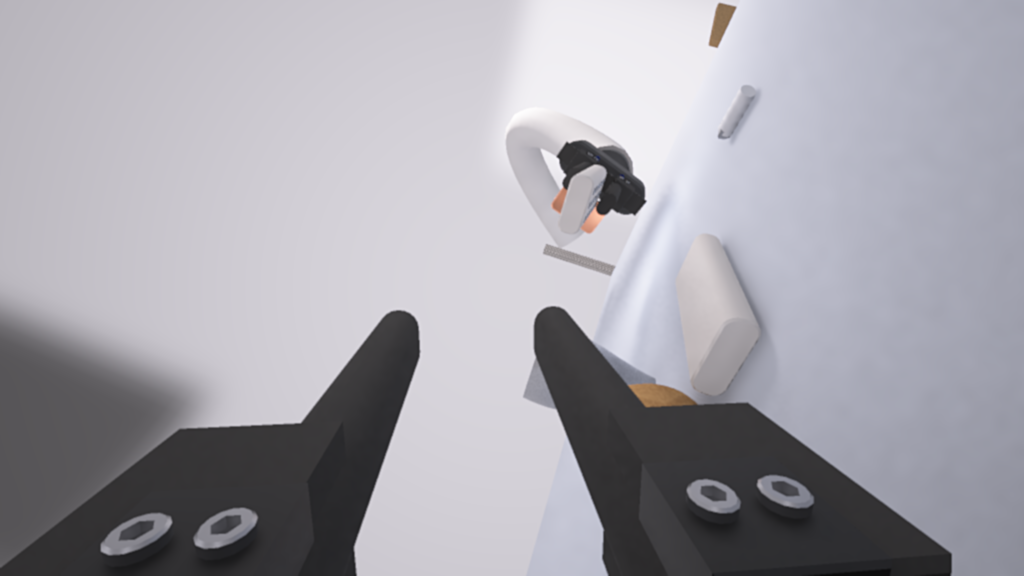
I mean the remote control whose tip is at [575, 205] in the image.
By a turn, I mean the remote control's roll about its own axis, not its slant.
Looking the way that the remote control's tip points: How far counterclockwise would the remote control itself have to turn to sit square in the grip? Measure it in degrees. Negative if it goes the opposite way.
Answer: 19
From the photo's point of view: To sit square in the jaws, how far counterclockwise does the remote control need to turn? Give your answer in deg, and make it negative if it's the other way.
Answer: -19
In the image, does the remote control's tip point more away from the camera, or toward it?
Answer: Toward
